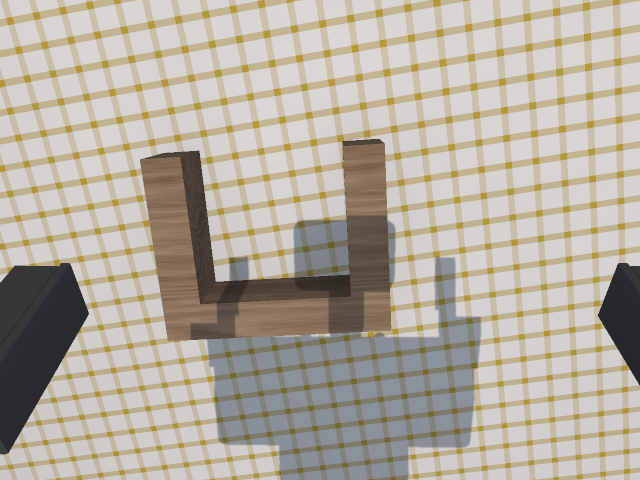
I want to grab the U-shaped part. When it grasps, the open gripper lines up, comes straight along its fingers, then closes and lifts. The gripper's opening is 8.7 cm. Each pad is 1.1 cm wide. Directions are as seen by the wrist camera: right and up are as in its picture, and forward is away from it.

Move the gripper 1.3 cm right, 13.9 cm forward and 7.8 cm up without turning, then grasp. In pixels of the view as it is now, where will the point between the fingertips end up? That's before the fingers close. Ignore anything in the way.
(356, 80)

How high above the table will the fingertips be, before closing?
2.2 cm

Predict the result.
The fingers miss it, and close on air.

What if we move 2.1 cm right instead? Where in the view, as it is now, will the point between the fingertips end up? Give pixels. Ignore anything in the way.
(463, 288)

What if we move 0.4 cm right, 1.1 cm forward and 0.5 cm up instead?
(358, 258)

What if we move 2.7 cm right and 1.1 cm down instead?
(502, 353)

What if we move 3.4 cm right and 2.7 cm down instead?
(544, 449)

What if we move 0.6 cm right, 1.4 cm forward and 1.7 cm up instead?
(365, 192)

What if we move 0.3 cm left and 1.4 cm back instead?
(320, 298)

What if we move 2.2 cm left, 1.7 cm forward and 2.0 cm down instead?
(223, 380)

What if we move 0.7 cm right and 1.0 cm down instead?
(379, 349)
